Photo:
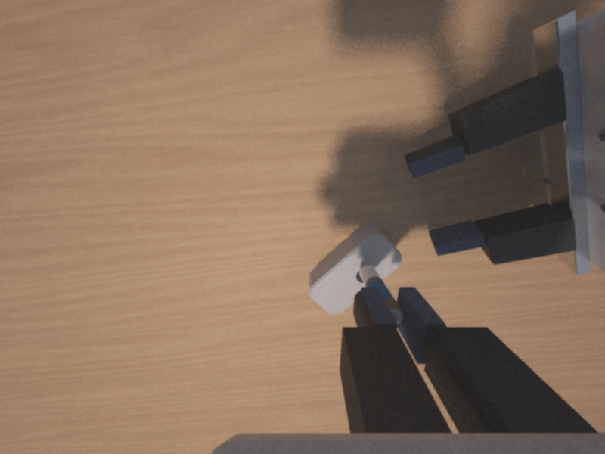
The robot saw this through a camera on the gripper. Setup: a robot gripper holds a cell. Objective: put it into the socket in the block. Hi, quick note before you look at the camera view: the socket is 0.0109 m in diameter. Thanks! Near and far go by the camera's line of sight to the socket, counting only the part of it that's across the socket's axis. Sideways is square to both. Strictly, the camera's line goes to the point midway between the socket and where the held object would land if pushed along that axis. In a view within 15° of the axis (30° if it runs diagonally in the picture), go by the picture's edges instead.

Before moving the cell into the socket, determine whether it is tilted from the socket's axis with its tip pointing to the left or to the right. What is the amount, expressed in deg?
0 degrees
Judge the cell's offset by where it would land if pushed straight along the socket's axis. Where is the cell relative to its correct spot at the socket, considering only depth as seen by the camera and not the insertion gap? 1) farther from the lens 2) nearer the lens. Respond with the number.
2
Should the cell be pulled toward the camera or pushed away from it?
pushed
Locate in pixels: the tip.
[367, 271]
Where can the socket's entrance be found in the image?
[363, 276]
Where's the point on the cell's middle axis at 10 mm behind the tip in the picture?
[371, 279]
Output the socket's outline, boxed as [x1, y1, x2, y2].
[356, 269, 371, 283]
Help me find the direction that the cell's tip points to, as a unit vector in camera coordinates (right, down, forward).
[-0.01, -0.30, 0.95]
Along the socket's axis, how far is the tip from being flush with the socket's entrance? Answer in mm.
5.6 mm
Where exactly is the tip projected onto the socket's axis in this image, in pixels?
[366, 280]
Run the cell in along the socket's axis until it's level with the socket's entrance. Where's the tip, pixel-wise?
[365, 267]
